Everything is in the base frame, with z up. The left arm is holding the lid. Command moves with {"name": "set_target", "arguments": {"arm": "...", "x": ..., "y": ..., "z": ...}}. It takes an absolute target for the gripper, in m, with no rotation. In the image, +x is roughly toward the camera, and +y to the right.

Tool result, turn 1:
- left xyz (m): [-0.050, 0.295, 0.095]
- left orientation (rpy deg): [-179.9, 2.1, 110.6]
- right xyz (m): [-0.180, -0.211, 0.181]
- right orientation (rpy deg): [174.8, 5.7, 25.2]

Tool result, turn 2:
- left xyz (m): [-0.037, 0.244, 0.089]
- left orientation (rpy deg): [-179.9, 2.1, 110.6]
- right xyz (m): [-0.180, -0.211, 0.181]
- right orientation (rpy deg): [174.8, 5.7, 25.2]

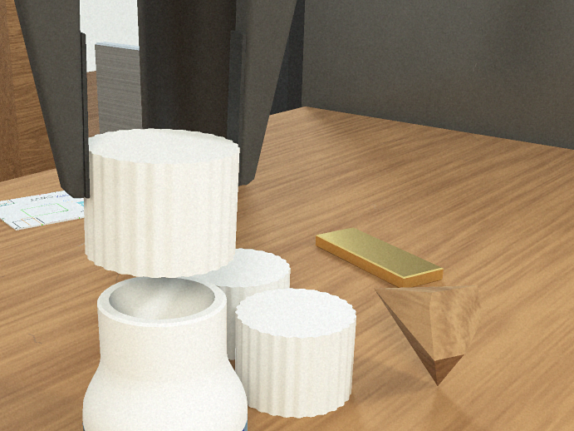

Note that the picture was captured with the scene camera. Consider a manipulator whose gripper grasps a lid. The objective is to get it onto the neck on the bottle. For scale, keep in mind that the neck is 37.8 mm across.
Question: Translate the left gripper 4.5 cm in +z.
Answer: {"name": "set_target", "arguments": {"arm": "left", "x": -0.037, "y": 0.244, "z": 0.134}}

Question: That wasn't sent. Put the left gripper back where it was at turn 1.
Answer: {"name": "set_target", "arguments": {"arm": "left", "x": -0.050, "y": 0.295, "z": 0.095}}
